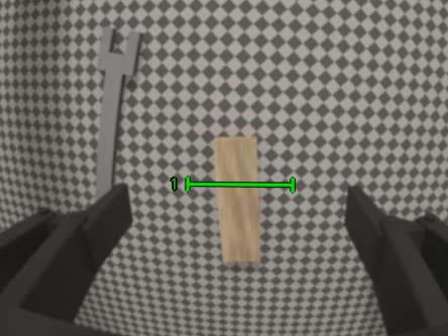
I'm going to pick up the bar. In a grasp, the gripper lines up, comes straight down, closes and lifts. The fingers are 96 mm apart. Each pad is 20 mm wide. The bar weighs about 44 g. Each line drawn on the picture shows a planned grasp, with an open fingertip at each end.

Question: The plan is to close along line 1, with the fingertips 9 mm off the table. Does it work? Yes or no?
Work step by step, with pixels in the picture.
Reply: Open fingertips: (187, 184) and (292, 185)
Way in: clear.
The fingers overlap it by 7 mm from their tips.
Width at the pads: 36 mm
Once gripped, the pads press on it head-on.
Weight: about 44 g
Center of mass: (238, 203), 19 mm horizontally from the middle of where it's gripped
The pads can hold that.
Answer: Yes
